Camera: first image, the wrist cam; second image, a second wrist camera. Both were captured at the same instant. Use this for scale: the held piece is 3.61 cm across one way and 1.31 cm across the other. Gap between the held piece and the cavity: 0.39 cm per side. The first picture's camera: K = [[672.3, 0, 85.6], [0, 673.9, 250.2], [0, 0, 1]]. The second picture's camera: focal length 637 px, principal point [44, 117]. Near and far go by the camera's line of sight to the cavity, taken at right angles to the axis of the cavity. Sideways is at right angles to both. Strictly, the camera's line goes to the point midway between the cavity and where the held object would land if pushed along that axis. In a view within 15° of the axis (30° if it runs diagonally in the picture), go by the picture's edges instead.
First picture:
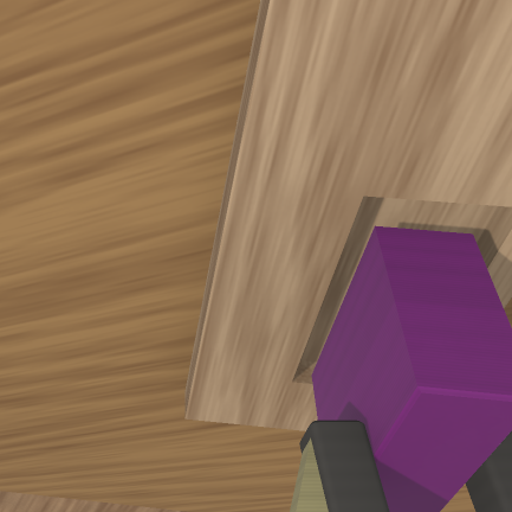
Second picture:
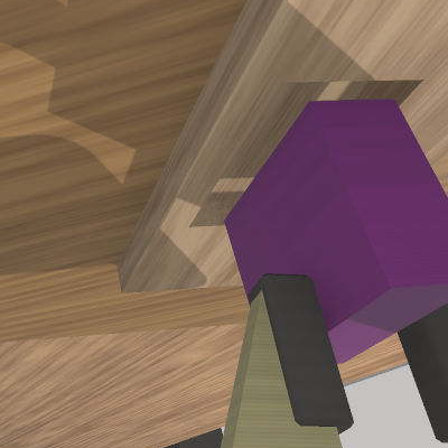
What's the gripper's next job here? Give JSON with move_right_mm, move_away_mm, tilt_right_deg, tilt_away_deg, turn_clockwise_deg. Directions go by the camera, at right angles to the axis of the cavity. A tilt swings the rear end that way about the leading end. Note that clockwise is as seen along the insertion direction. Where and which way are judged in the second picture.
{"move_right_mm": -1.3, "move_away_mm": -0.4, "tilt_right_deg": -1, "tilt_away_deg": 0, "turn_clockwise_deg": 0}
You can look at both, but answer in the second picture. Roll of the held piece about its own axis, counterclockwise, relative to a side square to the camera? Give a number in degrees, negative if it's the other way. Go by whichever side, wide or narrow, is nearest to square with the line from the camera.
-33.4
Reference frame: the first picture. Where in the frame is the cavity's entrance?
[390, 308]
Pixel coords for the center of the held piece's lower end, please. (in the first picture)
[381, 311]
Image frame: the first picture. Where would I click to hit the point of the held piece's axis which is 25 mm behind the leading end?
[417, 457]
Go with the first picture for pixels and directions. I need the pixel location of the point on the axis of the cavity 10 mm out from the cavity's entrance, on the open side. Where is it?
[404, 360]
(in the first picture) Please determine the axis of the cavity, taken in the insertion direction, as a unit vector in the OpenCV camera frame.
[0.11, -0.70, 0.70]
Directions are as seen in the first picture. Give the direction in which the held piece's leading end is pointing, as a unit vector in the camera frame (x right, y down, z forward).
[0.12, -0.71, 0.70]
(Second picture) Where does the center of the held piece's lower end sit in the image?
[297, 165]
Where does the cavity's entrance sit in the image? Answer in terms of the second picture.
[287, 165]
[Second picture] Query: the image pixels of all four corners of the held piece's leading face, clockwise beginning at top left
[309, 100], [388, 98], [288, 213], [226, 216]
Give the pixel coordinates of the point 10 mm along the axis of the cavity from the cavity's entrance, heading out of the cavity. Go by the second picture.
[308, 220]
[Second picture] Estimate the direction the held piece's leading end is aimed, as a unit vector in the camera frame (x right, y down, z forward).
[-0.11, -0.81, 0.58]
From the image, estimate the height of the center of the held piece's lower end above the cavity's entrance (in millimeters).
0.3 mm
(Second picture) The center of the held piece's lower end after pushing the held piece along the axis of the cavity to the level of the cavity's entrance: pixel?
[296, 163]
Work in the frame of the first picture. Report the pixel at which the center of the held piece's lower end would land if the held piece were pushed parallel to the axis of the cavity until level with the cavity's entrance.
[380, 309]
